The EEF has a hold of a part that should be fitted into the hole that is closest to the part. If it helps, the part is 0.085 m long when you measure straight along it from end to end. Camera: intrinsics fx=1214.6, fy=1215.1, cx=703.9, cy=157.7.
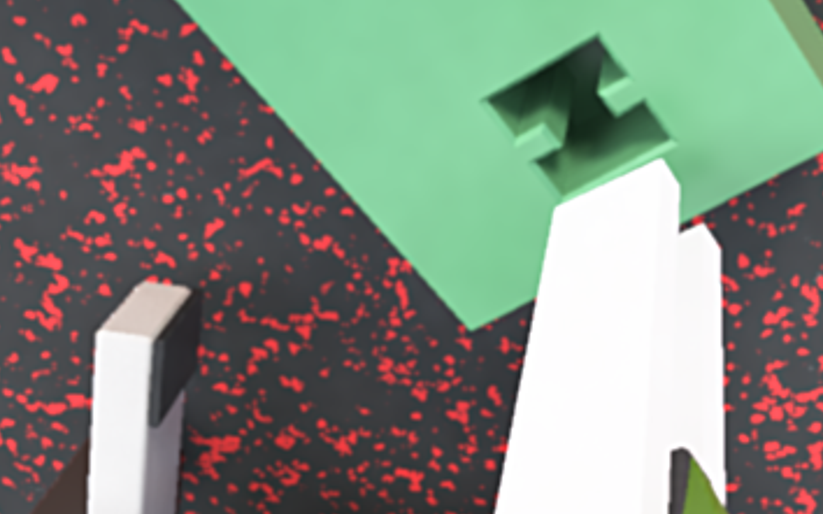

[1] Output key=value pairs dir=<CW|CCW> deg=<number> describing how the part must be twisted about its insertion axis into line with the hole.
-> dir=CCW deg=3
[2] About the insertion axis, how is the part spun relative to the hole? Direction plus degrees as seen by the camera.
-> CW 3°
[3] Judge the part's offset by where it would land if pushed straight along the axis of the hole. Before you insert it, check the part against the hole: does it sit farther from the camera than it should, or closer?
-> Farther
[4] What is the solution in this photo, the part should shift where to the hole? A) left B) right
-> A
